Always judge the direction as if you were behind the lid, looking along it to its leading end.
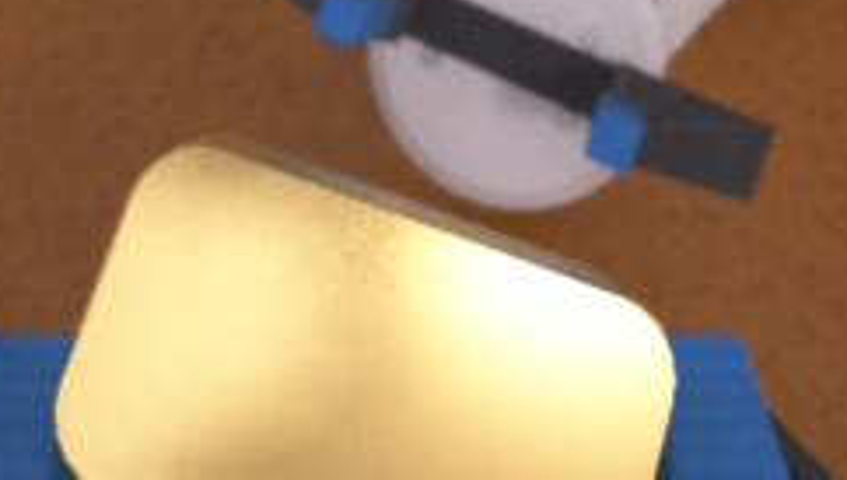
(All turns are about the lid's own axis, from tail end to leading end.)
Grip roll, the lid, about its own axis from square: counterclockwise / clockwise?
clockwise
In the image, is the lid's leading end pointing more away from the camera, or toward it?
away
